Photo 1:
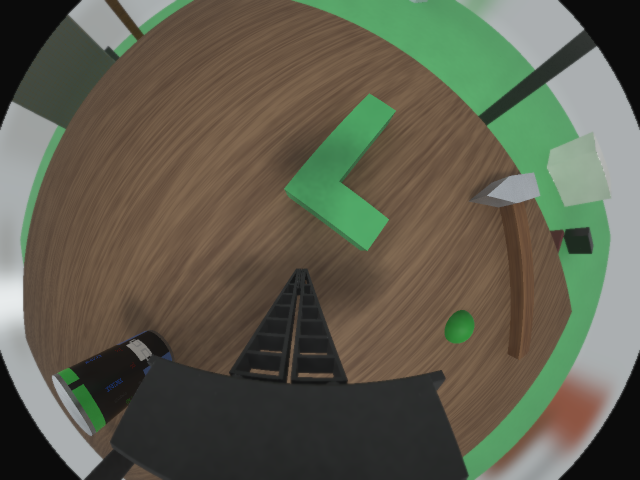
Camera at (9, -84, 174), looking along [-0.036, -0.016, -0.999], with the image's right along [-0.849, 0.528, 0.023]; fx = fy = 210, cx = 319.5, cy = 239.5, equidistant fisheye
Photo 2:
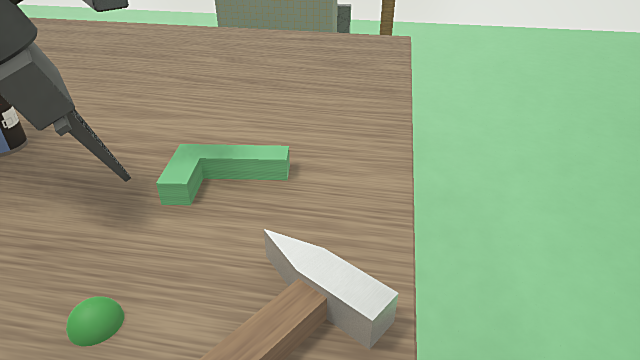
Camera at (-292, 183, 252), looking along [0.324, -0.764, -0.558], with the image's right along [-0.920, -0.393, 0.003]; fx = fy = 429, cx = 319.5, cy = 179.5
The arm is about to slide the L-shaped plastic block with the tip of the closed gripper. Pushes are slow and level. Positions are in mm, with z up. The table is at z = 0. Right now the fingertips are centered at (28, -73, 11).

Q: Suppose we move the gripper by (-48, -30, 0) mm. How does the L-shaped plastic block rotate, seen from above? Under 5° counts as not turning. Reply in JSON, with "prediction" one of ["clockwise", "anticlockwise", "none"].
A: {"prediction": "none"}

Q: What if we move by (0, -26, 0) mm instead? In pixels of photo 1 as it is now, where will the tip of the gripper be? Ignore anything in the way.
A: (284, 243)
